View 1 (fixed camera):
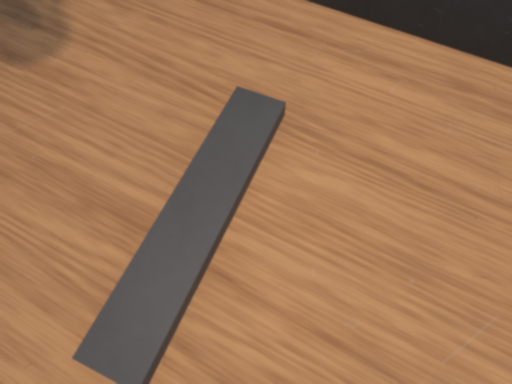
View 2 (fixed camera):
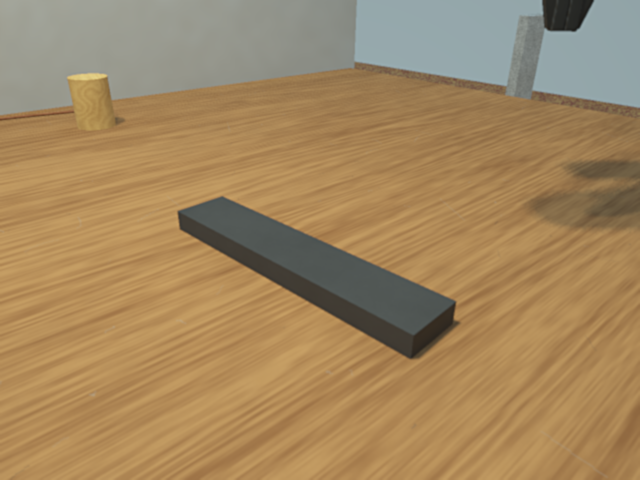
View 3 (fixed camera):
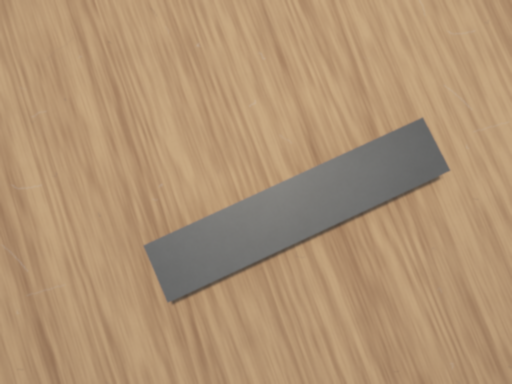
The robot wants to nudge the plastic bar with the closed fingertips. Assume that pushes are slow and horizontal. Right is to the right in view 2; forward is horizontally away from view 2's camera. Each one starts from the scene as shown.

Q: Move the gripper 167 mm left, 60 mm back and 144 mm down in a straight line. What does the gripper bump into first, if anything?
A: The plastic bar

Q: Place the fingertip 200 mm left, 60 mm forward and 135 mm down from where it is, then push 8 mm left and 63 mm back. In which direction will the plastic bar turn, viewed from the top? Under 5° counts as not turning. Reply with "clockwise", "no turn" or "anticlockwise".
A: anticlockwise

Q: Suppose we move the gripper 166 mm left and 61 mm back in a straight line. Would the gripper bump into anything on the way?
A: No.

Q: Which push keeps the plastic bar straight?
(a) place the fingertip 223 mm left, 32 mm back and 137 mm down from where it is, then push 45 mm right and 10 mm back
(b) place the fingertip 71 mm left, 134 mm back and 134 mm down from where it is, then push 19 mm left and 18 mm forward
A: (b)

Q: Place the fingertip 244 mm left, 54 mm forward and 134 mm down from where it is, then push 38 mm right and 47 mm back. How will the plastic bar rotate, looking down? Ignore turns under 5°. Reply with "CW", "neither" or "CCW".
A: neither

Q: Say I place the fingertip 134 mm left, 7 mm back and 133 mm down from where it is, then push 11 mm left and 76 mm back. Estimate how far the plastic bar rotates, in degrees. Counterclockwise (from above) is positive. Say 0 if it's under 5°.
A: -19

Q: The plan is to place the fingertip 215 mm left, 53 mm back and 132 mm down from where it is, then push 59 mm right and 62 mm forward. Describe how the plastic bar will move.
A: It slides, and turns clockwise by about 35° (seen from above).

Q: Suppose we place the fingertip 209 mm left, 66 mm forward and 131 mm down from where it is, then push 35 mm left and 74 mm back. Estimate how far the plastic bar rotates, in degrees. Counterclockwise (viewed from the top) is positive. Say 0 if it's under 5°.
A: 20

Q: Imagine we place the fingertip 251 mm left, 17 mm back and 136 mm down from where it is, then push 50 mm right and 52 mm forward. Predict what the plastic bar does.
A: It slides, and turns clockwise by about 25° (seen from above).

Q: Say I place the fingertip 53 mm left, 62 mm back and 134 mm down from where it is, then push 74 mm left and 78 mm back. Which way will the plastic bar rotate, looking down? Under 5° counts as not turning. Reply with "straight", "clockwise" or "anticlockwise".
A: clockwise

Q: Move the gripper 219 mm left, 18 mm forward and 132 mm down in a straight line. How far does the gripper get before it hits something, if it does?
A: About 246 mm

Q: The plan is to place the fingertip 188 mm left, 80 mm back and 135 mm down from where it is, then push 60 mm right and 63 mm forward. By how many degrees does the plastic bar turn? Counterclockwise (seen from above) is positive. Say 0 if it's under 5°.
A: 37

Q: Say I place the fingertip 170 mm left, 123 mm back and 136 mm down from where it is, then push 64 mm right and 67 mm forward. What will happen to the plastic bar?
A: It slides, and turns counterclockwise by about 30° (seen from above).
